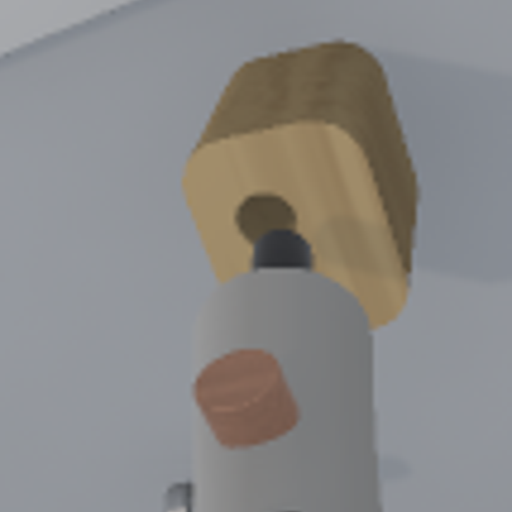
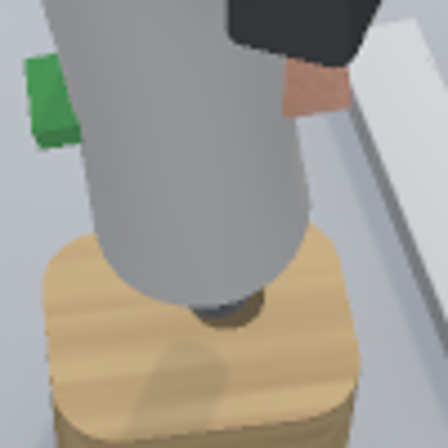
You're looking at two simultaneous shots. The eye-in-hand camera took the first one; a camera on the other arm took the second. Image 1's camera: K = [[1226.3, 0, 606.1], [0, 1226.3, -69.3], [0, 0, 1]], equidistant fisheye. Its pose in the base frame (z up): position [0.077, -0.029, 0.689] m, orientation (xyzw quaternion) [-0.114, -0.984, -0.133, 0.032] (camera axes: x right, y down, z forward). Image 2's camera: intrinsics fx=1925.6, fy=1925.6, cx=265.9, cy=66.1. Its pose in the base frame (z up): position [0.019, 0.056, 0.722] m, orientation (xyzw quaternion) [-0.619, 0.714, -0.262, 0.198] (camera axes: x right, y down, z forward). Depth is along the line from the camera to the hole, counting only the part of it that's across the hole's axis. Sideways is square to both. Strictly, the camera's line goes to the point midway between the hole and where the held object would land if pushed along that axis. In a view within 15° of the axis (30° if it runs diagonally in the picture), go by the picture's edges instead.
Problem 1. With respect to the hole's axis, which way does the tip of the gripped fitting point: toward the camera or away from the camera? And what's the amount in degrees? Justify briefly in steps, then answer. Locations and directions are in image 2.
If it were straight, the gripped fitting would be seen about 32° from end-on
It's seen about 25° from end-on
Its rear end leans 32 - 25 = 7° toward the camera, so its tip points away from the camera
So: 7° away
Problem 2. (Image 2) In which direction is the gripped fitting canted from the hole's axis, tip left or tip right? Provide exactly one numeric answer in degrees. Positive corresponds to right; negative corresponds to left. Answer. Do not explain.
5
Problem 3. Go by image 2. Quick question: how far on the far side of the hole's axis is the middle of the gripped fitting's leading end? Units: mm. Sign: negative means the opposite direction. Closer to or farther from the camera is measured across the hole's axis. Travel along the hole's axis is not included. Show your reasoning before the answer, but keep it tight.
Image 2: tip at (215, 285), hole at (226, 294)
Image 1: tip at (282, 252), hole at (267, 222)
Let g be the gap along the axis, d the offset away from image 2's camera, and s the offset to the right in image 2
s ≈ -1.1 mm
In image 2 it looks 0.9 mm out along the axis: 0.52 g + 0.85 d = 0.9
In image 1 it looks 3.0 mm across the axis (right is positive): -0.91 d - 0.41 s = 3.0
Solving: g = 6.3 mm, d = -2.8 mm
So: -2.8
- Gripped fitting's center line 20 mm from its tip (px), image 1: (283, 352)
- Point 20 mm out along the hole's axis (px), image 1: (240, 303)
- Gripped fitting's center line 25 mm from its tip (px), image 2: (194, 170)
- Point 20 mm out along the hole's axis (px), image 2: (231, 185)
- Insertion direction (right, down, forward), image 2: [-0.04, 0.62, 0.78]
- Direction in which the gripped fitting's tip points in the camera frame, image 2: [0.05, 0.51, 0.86]
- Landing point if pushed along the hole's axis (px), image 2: (214, 317)
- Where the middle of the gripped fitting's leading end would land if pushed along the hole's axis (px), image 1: (289, 229)
